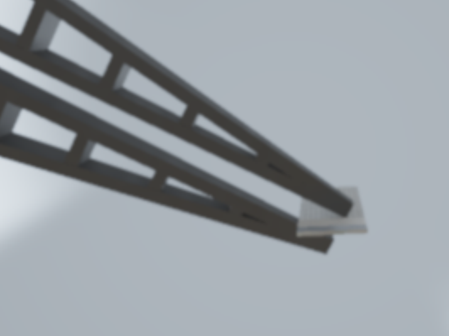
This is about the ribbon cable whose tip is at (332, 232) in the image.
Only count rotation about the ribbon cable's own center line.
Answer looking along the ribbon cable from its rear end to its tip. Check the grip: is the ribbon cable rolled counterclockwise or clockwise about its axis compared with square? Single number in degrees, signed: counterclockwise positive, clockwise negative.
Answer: -30
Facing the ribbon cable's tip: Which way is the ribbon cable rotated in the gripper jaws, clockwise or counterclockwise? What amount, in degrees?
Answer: 30° counterclockwise
